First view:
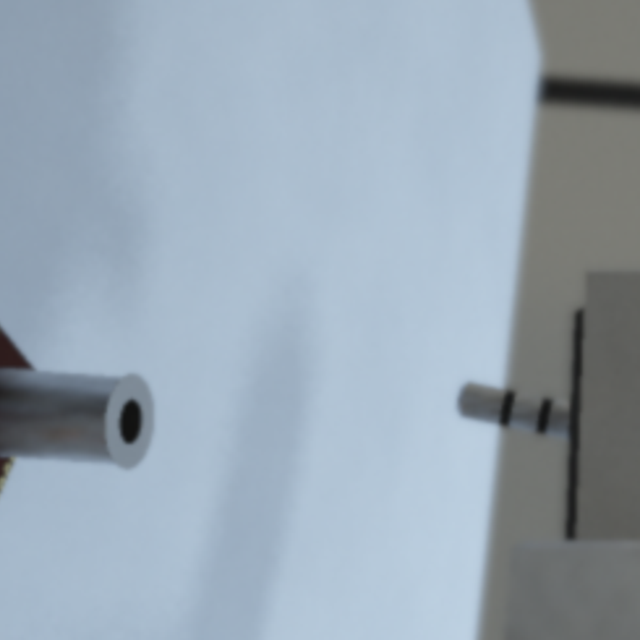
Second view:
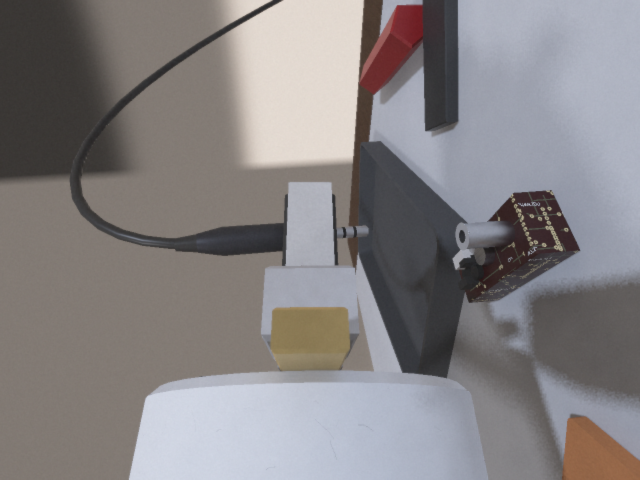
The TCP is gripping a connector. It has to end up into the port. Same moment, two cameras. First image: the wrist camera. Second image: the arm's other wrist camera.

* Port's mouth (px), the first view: (130, 421)
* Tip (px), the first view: (459, 398)
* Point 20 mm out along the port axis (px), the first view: (344, 437)
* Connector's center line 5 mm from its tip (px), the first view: (511, 409)
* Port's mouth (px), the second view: (462, 236)
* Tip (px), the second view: (367, 230)
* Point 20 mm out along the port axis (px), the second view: (401, 241)
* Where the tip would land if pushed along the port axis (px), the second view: (457, 224)
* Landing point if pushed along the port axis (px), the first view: (145, 375)
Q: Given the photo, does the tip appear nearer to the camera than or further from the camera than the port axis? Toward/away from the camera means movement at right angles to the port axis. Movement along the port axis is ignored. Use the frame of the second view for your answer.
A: Further
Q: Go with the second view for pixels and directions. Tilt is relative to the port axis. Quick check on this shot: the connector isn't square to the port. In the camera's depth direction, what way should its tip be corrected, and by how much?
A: Toward the camera, 9°
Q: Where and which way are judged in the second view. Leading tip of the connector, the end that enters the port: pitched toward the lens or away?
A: Away
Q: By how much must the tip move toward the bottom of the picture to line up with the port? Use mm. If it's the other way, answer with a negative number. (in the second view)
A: 4
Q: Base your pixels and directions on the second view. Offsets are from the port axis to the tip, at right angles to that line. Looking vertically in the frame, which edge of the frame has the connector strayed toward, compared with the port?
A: The top edge
